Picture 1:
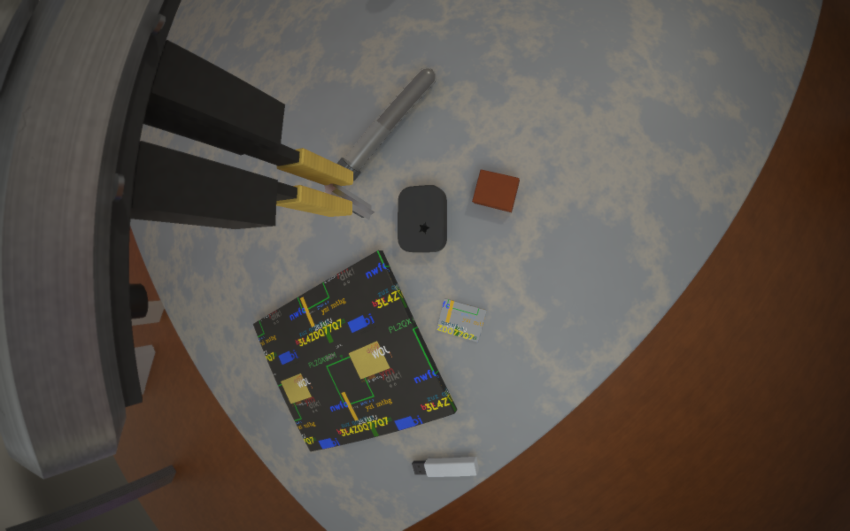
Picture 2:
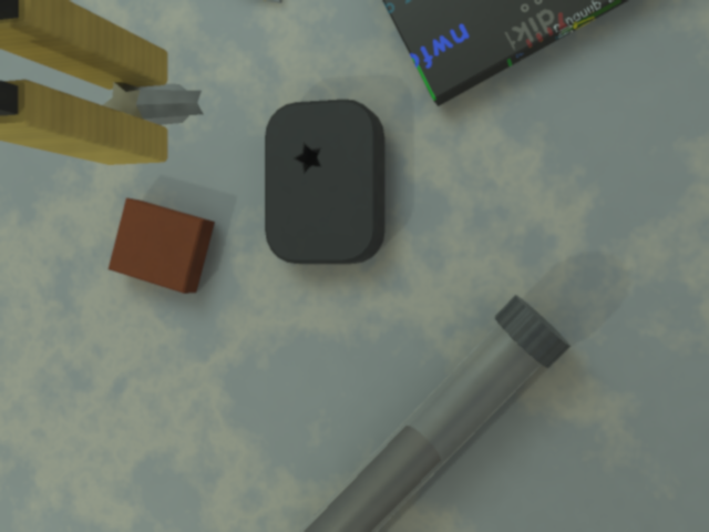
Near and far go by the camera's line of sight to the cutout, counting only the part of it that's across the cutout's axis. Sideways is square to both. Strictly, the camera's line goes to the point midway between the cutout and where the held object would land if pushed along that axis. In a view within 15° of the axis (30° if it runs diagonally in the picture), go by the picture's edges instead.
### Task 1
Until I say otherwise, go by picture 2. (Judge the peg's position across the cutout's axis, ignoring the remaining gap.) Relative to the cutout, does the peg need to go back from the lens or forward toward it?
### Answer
Back from the lens, 0.8 mm.
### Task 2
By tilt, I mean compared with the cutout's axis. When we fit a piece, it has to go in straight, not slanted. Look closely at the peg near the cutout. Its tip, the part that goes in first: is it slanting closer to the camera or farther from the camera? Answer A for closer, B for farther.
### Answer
B
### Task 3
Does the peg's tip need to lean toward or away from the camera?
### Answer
It needs to lean toward the camera.
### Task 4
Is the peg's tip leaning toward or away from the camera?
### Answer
It's leaning away from the camera.
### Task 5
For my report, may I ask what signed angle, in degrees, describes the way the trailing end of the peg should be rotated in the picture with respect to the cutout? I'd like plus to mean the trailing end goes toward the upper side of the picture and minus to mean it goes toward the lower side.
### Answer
+9°
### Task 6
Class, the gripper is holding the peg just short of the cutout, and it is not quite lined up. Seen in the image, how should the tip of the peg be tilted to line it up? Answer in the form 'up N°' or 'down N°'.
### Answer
down 9°
